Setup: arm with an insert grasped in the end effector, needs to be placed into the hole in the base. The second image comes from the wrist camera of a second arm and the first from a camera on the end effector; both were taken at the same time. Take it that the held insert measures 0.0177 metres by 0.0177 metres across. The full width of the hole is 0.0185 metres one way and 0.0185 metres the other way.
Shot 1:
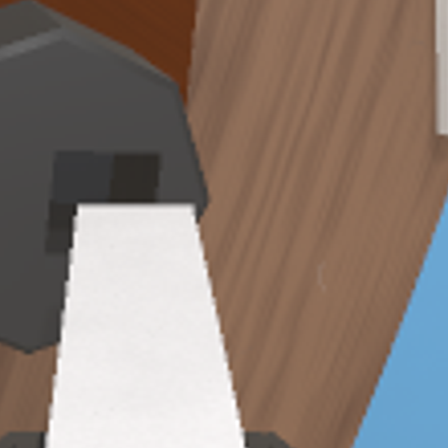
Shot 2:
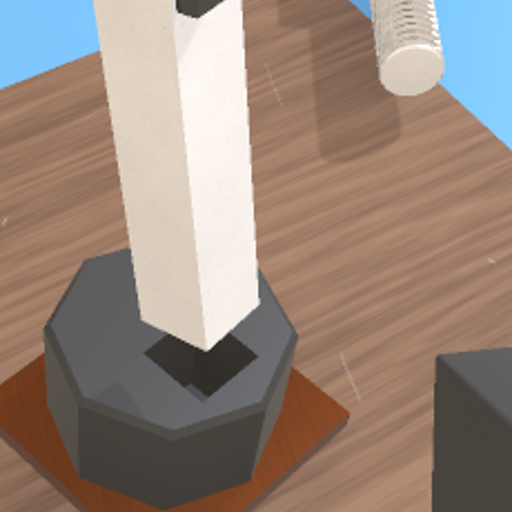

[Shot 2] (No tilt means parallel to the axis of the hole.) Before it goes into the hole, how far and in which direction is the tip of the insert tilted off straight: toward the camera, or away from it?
10° toward the camera
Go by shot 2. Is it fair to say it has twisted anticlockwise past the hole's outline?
Yes
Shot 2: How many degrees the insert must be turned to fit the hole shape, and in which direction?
5° clockwise
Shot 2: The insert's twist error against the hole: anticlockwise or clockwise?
The twist error is anticlockwise.
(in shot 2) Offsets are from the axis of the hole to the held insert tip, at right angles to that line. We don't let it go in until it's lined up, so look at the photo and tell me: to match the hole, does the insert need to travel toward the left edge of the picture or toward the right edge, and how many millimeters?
Toward the right edge, 1.2 mm
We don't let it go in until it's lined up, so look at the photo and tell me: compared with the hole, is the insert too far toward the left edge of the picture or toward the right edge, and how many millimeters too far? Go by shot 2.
Toward the left edge, 1.2 mm
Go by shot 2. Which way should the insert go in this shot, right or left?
It should go right.
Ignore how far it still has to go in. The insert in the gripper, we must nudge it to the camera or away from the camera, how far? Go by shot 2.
Away from the camera, 3.1 mm.
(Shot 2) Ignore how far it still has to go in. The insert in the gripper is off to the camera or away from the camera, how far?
To the camera, 3.1 mm.
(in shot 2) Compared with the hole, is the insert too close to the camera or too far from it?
Too close
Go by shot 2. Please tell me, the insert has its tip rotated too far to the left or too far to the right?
Too far to the right.
